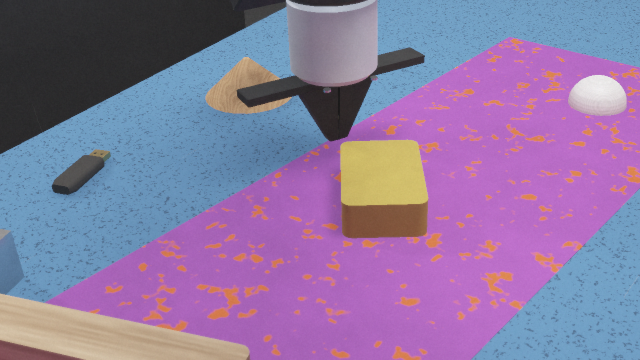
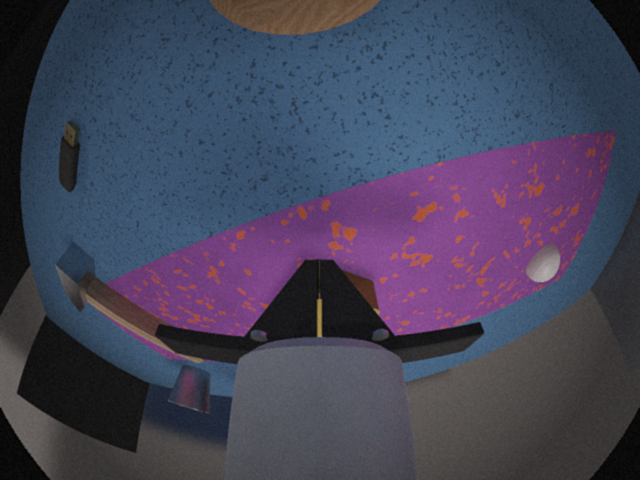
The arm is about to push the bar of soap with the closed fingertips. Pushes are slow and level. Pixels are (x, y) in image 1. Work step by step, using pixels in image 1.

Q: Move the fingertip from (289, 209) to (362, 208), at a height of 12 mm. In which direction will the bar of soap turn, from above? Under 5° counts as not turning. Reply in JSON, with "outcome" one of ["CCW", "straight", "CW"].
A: Center of mass: (381, 186)
Looking along the push, its line passes 25 mm right of the center of mass.
Pushing on the right turns it counterclockwise.
Answer: {"outcome": "CCW"}
